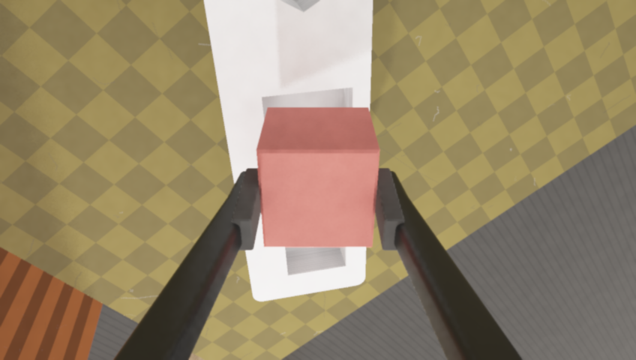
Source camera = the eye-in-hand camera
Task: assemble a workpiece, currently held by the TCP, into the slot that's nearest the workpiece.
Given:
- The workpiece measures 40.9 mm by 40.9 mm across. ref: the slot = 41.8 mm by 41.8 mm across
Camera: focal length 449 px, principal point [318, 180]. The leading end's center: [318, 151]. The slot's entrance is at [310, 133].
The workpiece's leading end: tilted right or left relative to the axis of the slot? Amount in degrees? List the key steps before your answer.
Leading end at [318, 151]
30 mm back along its center line: [318, 187]
If it were straight, that would be at [333, 189]
The difference has a component of 13.2 px left
At about 2.68 px/mm, that's 13.2 / 2.68 = 4.9 mm
Its tail end leans asin(4.9 / 30) = 9° that way, so its leading end points right
Final answer: right, 9°

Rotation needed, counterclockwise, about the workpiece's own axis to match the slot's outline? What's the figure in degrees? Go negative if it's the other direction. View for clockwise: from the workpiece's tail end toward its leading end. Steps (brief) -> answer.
Across its leading end, its midline runs from [272, 151] to [363, 151]
Matched to the slot, that would run from [272, 153] to [363, 149]
So it's rolled about 2° clockwise
Final answer: 2

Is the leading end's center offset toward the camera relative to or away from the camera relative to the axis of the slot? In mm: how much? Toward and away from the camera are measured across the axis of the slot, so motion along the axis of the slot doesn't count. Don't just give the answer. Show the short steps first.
Leading end at [318, 151], slot at [310, 133]
Gap along the axis ≈ 22.8 mm
Pushed straight in, it lands at [308, 128]
Its miss has a component of 5.2 px toward the camera
Scale that way ≈ 1.88 px/mm
Offset = 5.2 / 1.88 = 2.8 mm
Final answer: toward, 2.8 mm

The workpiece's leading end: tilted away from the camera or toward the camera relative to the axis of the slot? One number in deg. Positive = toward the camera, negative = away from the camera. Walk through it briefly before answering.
Leading end at [318, 151]
30 mm back along its center line: [318, 187]
If it were straight, that would be at [333, 189]
The difference has a component of 6.6 px toward the camera
At about 2.18 px/mm, that's 6.6 / 2.18 = 3.0 mm
Its tail end leans asin(3.0 / 30) = 6° that way, so its leading end points away from the camera
Final answer: -6
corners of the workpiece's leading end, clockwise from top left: [270, 108], [365, 108], [361, 190], [274, 190]
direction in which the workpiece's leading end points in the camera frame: [0.00, -0.50, 0.86]
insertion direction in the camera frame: [-0.19, -0.53, 0.83]
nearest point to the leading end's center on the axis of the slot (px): [319, 156]
